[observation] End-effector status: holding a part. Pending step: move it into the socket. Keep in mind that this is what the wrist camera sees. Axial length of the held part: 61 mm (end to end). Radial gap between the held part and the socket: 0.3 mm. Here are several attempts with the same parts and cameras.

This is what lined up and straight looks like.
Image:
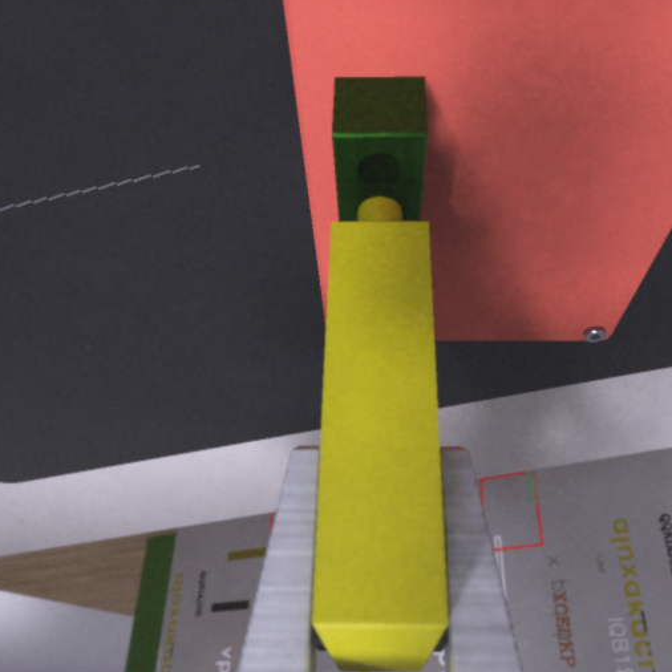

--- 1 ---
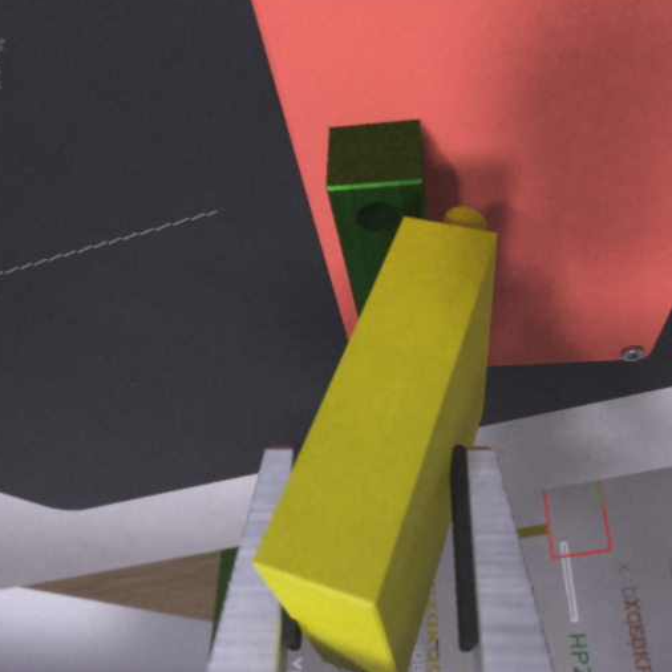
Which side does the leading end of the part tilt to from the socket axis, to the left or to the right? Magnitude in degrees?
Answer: Right, 18 deg
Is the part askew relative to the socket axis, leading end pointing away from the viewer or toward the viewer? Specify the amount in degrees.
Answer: Away, 5 deg
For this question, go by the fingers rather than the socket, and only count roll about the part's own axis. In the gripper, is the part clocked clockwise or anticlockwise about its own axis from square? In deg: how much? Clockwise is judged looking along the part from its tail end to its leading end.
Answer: Anticlockwise, 5 deg
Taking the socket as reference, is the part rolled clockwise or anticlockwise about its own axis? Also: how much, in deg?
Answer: 0 deg
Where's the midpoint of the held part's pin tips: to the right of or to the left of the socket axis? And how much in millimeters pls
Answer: Right, 13.4 mm
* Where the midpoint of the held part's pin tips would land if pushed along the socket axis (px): [463, 274]
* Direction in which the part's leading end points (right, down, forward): [0.34, -0.78, 0.53]
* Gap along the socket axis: 2.5 mm

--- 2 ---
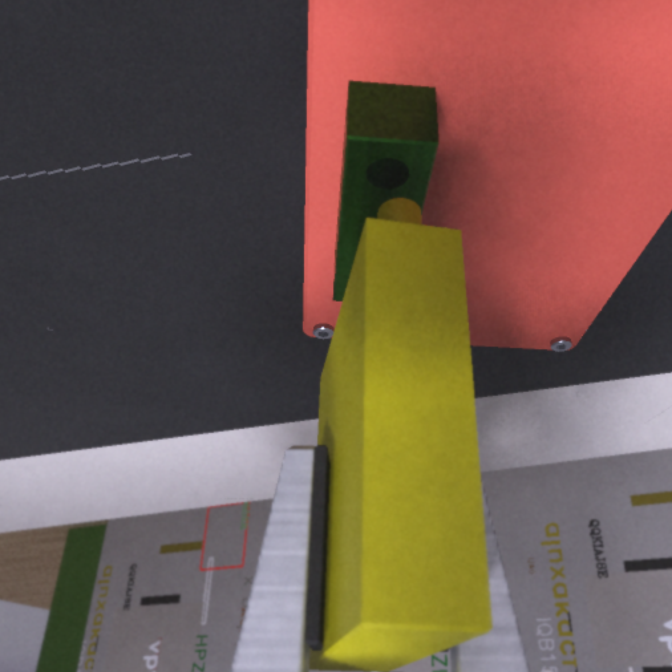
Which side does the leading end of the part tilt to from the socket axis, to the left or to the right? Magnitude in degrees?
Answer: 0 deg
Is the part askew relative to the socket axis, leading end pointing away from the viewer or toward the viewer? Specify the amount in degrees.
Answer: 0 deg
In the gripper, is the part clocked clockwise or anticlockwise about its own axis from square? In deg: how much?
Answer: Clockwise, 12 deg
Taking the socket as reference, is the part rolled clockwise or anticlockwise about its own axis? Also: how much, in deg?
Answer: Clockwise, 6 deg
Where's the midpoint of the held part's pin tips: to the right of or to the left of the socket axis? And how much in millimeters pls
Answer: Right, 0.2 mm
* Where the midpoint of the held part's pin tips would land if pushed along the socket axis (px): [378, 226]
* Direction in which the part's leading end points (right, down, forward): [0.01, -0.86, 0.51]
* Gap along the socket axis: 9.9 mm

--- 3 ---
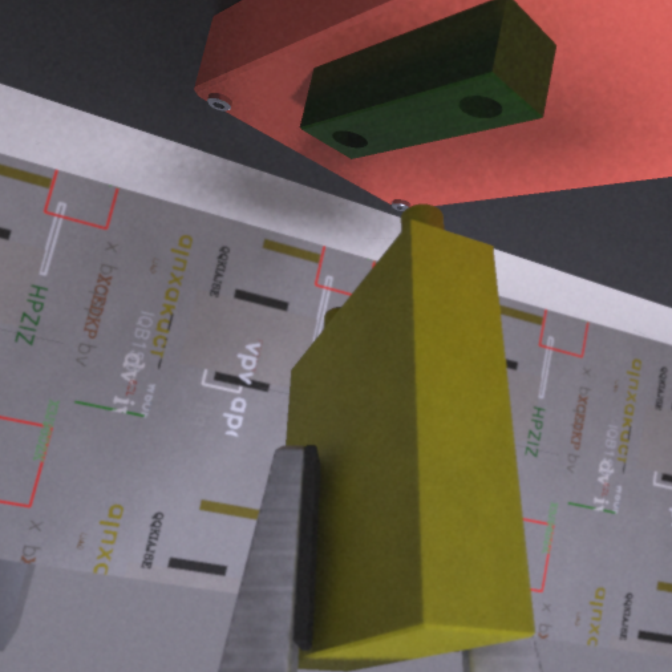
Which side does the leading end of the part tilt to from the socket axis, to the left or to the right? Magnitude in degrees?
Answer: Left, 10 deg
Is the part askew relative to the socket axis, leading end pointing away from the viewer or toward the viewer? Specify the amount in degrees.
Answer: Away, 24 deg
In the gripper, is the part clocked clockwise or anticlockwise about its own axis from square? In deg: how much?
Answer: Clockwise, 26 deg
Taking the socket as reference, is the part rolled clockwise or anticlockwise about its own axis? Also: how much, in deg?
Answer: Anticlockwise, 22 deg
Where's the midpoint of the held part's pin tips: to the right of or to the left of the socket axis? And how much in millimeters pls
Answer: 0.0 mm
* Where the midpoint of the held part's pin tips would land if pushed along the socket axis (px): [408, 125]
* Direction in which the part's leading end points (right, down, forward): [0.01, -0.86, 0.51]
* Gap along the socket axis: 27.4 mm

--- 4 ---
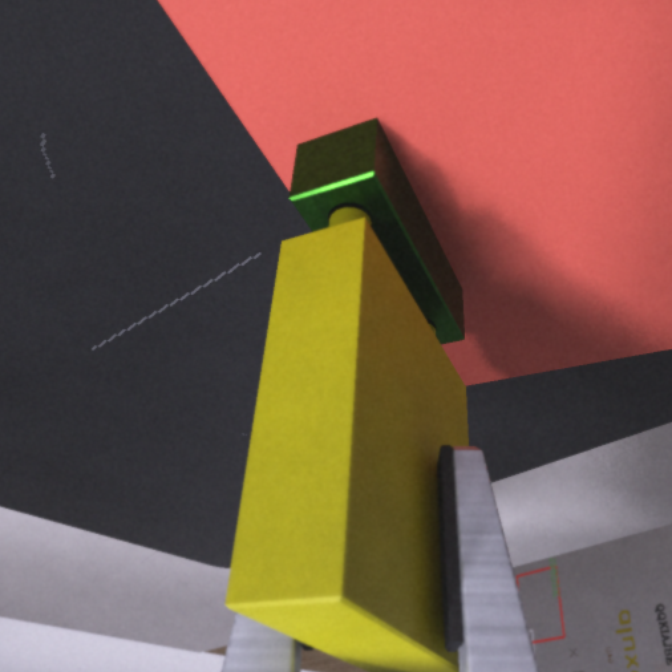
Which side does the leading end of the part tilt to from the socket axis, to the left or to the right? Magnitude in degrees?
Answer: 0 deg
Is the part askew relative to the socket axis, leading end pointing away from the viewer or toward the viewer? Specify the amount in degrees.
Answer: 0 deg
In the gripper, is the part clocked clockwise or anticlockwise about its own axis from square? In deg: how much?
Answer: Anticlockwise, 23 deg
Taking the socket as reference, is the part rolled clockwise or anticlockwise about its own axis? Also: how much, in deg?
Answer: 0 deg
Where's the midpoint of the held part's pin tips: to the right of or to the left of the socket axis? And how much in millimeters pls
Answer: Right, 0.1 mm
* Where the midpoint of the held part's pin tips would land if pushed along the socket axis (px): [387, 279]
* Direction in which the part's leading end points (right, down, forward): [0.05, -0.82, 0.58]
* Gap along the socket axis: 0.2 mm

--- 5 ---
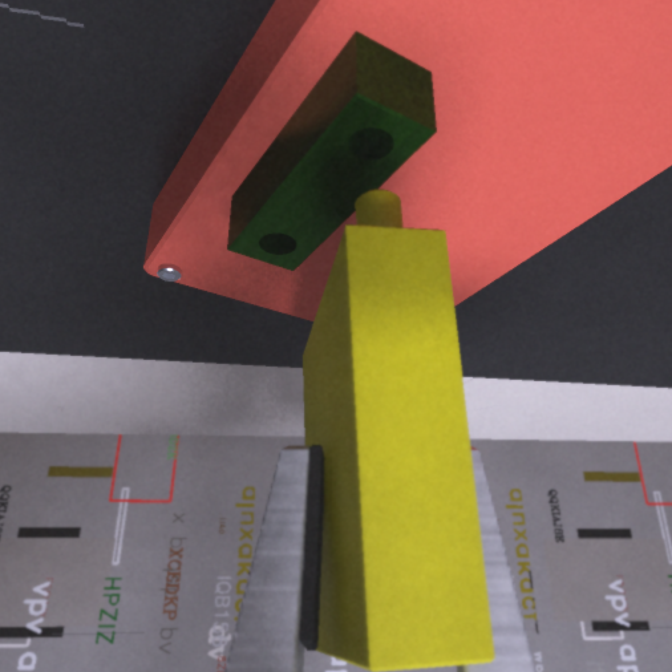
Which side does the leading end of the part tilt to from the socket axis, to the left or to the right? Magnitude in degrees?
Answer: Left, 3 deg
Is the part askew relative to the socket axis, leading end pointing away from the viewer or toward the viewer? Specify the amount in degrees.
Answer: Toward, 5 deg
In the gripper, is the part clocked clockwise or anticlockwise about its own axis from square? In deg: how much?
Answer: Clockwise, 13 deg
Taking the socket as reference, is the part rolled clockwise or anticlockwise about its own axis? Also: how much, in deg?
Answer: Anticlockwise, 22 deg
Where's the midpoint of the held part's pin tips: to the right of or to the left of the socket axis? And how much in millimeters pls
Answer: Right, 6.4 mm
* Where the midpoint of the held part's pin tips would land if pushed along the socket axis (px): [356, 202]
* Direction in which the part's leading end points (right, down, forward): [-0.06, -0.93, 0.37]
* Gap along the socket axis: 10.3 mm

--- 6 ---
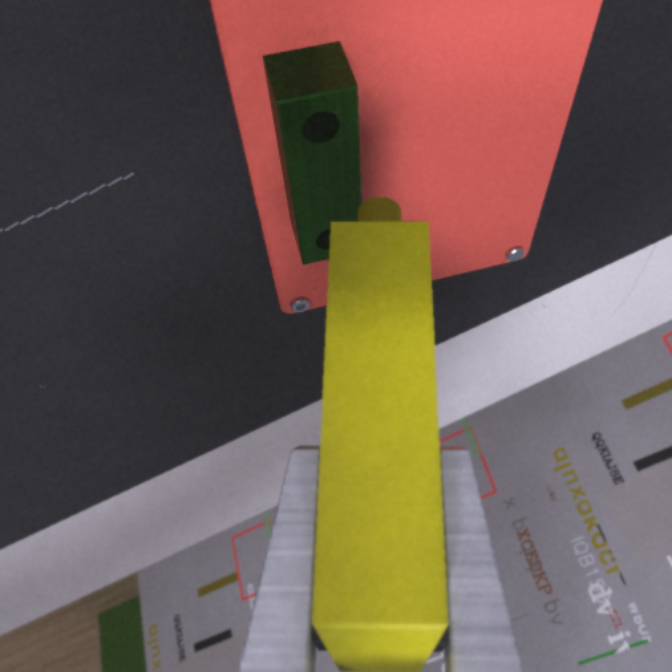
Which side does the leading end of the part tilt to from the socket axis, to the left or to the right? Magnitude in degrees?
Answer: Right, 16 deg
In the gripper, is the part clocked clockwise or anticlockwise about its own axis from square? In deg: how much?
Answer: 0 deg
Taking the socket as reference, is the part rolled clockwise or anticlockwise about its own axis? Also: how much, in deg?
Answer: 0 deg
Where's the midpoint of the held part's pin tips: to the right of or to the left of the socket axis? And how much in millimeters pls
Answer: Right, 4.4 mm
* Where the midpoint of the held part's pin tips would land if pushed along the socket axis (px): [341, 161]
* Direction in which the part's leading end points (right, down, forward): [0.01, -0.86, 0.51]
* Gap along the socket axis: 27.5 mm

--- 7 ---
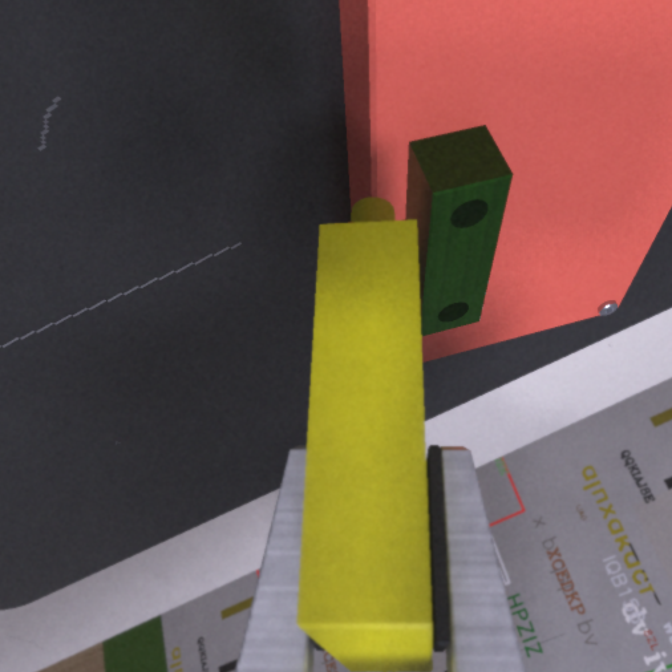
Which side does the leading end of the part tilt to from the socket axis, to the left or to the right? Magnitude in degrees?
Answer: Right, 16 deg
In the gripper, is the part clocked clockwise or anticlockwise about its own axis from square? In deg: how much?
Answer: Anticlockwise, 4 deg
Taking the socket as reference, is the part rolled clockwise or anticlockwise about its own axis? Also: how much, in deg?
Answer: Anticlockwise, 4 deg
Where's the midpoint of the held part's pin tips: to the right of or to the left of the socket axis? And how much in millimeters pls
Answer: Left, 13.9 mm
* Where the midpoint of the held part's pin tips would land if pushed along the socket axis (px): [371, 246]
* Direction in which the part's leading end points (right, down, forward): [0.01, -0.86, 0.51]
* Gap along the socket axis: 5.4 mm
